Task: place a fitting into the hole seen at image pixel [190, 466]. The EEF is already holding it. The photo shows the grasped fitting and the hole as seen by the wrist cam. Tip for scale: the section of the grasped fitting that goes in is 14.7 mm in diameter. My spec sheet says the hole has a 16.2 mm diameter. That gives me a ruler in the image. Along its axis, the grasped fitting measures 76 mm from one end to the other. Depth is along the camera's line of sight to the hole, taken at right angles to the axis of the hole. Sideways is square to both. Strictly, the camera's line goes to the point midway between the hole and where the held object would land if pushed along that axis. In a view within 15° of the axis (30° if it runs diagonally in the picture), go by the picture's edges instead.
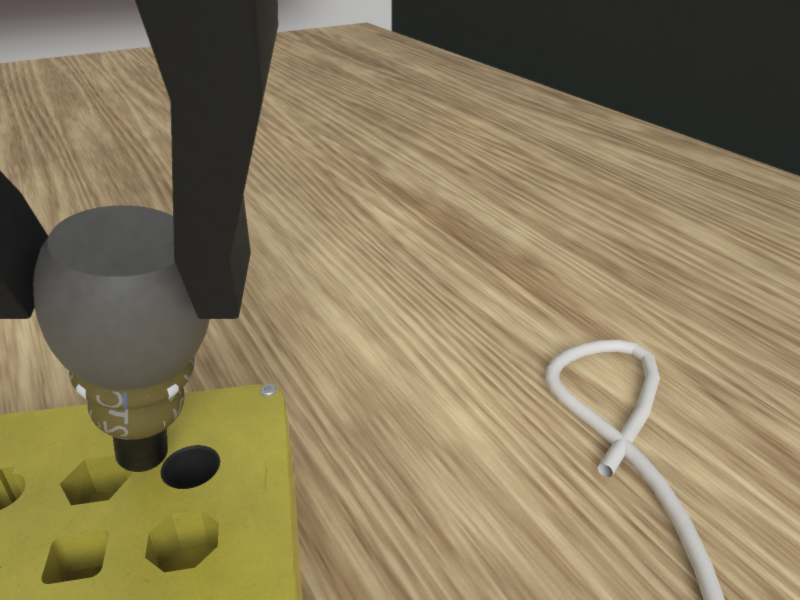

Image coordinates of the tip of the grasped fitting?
(141, 453)

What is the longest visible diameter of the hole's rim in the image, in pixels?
56

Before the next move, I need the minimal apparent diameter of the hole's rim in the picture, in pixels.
37

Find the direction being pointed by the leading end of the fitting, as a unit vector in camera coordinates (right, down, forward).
[-0.17, 0.79, 0.59]

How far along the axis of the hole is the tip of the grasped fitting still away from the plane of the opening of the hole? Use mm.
6.6 mm

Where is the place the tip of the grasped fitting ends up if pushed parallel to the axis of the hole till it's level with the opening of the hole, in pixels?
(146, 468)

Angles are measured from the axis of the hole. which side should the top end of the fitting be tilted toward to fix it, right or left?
left

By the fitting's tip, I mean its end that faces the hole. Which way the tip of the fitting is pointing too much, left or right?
It points too much to the left.

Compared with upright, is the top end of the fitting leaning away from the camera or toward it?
toward

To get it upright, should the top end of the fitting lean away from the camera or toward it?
away

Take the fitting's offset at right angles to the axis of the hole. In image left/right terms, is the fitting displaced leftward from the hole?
Yes
